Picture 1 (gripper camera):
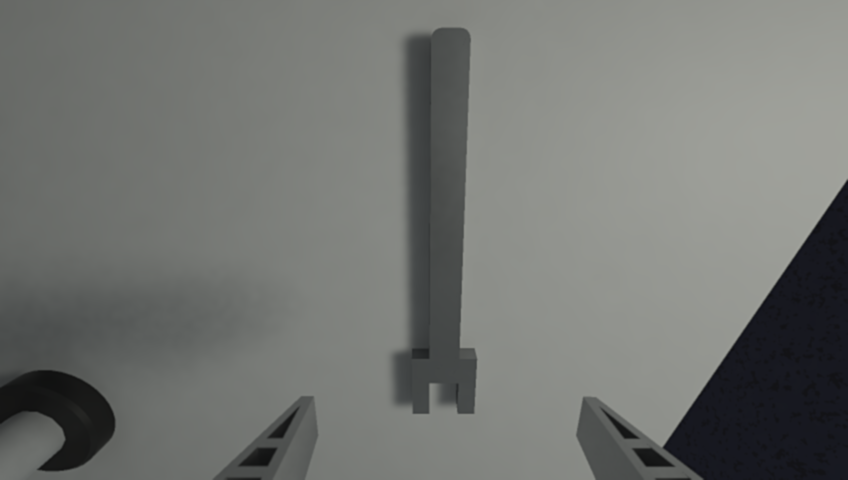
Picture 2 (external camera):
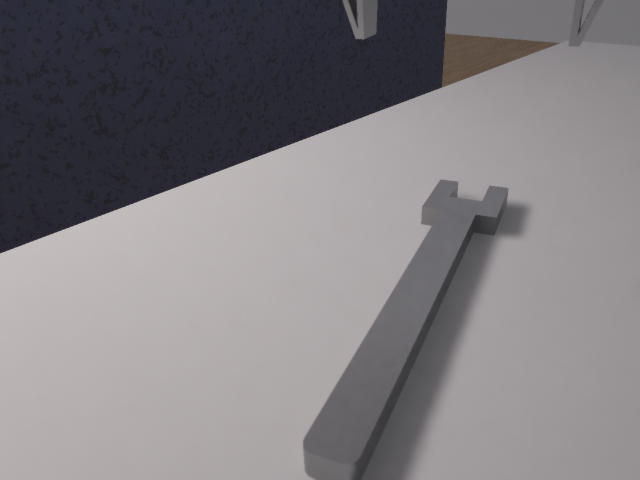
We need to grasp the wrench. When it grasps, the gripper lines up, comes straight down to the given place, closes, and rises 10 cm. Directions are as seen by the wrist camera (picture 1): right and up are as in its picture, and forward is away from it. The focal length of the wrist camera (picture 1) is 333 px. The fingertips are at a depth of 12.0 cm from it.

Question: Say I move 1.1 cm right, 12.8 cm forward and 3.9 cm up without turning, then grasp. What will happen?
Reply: It's held firmly, and lifts cleanly.
